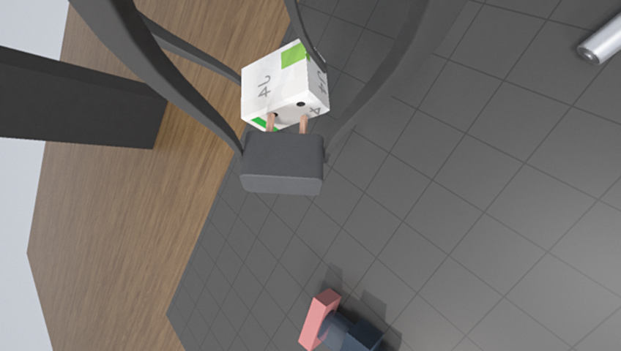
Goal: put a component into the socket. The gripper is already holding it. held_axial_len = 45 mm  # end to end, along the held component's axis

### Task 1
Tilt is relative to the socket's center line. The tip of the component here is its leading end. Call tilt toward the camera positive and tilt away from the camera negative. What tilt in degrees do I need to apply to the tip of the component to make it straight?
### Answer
+6°
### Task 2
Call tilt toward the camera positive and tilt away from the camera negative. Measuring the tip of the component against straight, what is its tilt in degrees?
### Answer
-6°
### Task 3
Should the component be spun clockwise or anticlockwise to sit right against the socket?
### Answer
anticlockwise
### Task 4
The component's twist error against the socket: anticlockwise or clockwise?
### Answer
The twist error is clockwise.
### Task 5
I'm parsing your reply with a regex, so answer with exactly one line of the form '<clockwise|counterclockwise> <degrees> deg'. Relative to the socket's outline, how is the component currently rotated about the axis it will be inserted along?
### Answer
clockwise 34 deg
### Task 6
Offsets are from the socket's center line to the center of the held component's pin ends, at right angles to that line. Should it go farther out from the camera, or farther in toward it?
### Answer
Farther in toward the camera, 2 mm.
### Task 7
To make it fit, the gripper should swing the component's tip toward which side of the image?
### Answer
Left
